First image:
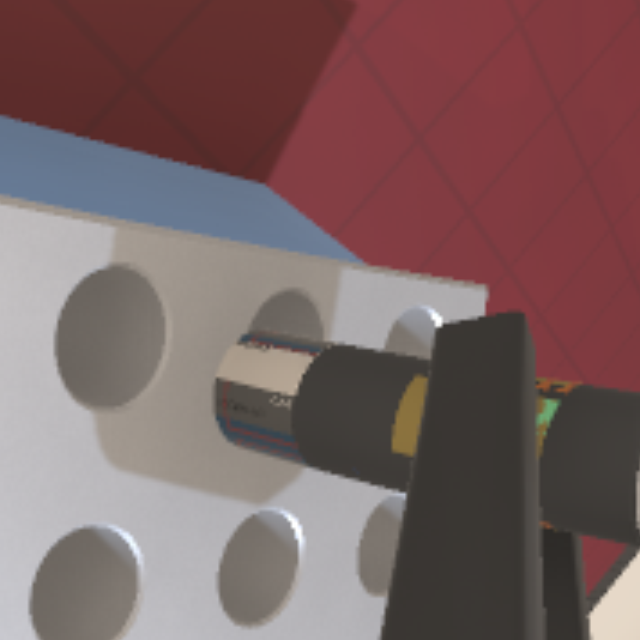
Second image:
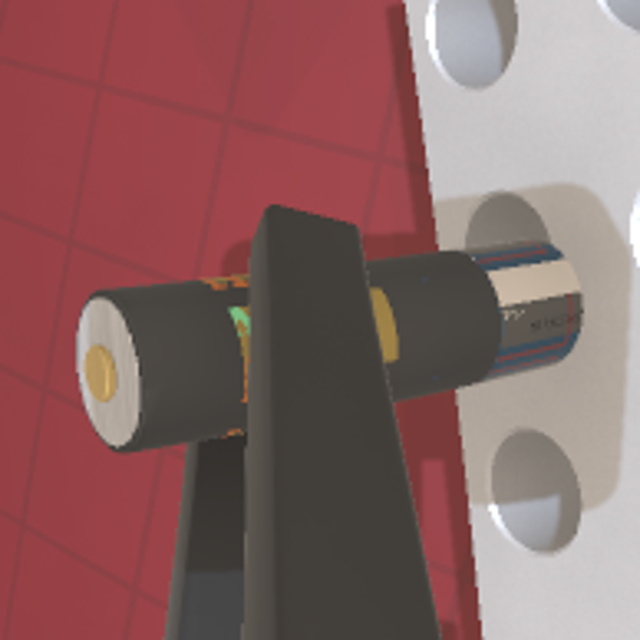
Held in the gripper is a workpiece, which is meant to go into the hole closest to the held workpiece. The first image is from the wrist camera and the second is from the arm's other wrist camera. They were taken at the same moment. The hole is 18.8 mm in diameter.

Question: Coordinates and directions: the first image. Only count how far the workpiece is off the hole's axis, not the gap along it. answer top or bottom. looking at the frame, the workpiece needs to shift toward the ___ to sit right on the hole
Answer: top

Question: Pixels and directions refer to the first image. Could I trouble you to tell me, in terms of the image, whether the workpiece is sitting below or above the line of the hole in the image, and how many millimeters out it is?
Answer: Below, 6.6 mm
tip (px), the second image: (537, 302)
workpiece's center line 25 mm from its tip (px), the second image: (397, 328)
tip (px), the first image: (254, 389)
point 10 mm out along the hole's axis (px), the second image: (451, 267)
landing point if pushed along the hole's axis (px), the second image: (538, 302)
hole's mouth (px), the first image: (288, 352)
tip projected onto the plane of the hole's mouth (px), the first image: (254, 388)

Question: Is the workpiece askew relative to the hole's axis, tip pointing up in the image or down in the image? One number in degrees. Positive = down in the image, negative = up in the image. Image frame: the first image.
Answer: 0
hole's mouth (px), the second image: (503, 259)
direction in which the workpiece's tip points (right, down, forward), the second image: [0.85, 0.01, 0.53]

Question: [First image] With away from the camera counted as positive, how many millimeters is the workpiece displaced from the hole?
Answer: -6.0 mm
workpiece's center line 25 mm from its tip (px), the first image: (389, 420)
